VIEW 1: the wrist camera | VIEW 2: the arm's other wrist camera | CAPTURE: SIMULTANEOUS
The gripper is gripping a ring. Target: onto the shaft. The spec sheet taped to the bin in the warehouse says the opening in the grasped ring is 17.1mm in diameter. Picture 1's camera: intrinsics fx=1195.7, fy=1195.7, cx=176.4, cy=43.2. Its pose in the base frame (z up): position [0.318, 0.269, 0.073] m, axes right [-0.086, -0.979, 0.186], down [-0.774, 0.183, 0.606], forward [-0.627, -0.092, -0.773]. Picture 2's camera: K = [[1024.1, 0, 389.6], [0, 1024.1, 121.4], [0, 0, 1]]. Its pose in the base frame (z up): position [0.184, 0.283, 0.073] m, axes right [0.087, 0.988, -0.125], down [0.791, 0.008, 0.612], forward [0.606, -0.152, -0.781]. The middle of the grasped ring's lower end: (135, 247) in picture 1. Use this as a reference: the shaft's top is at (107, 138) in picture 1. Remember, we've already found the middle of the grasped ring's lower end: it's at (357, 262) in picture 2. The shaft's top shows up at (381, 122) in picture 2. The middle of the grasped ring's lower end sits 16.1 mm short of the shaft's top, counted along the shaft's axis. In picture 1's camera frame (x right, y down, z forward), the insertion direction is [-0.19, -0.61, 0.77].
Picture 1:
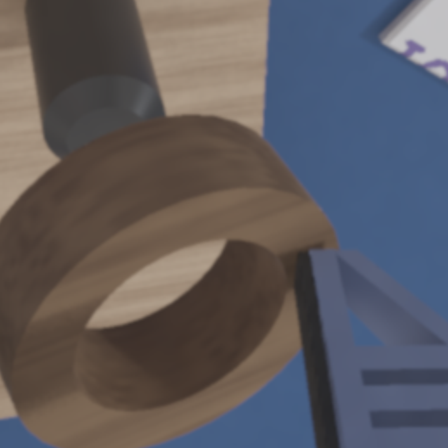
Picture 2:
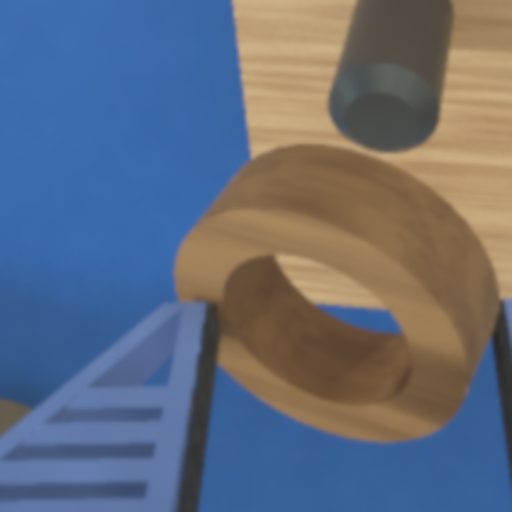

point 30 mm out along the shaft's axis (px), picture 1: (168, 424)
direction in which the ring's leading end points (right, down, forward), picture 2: [0.37, -0.57, 0.73]
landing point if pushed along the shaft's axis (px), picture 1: (106, 112)
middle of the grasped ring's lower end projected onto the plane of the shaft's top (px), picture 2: (381, 146)
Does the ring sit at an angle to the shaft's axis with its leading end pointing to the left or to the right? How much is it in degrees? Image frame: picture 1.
15° left
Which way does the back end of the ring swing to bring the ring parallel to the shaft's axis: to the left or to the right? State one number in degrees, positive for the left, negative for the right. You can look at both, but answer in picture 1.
15
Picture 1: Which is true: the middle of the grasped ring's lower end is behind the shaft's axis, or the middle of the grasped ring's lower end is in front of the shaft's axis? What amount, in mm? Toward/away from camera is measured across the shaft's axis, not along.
3.1 mm in front
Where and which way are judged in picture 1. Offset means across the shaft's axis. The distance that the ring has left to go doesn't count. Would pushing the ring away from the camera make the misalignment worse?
No
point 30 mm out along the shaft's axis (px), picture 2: (328, 366)
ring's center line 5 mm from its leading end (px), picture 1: (162, 293)
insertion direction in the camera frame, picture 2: [0.13, -0.61, 0.78]
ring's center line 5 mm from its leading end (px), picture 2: (333, 302)
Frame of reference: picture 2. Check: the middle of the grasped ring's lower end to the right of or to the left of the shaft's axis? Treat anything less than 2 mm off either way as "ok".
ok
